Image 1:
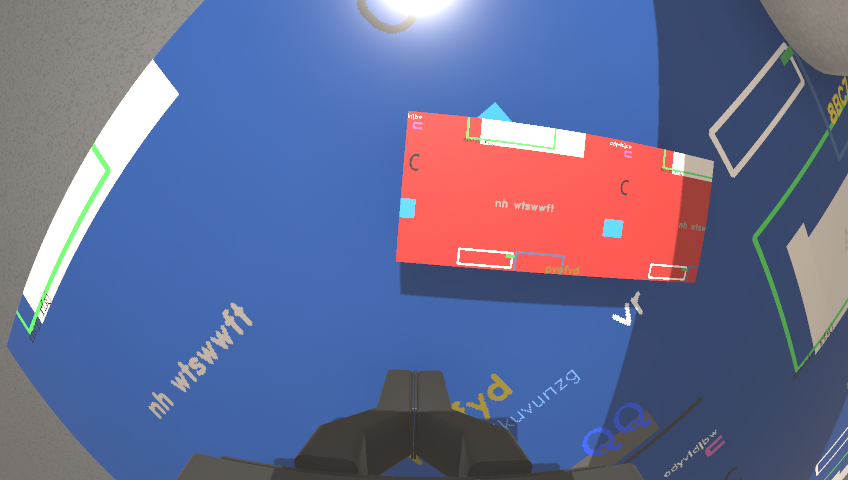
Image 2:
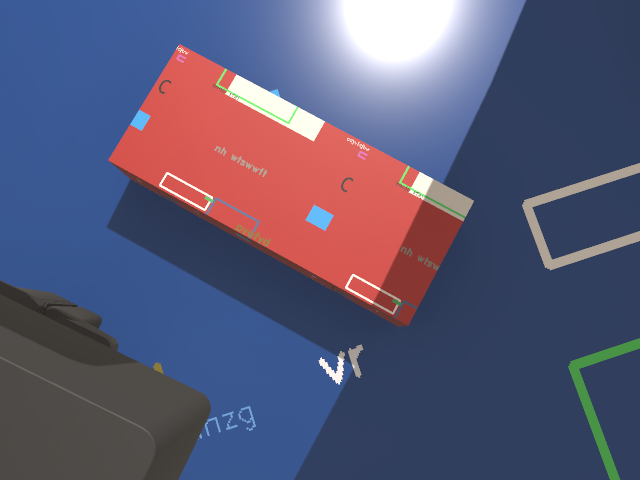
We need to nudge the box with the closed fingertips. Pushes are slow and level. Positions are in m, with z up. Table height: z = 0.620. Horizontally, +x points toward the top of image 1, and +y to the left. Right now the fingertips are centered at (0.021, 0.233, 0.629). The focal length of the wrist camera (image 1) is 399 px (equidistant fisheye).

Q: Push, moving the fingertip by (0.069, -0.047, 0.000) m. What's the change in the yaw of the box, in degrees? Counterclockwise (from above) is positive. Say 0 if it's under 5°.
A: 0
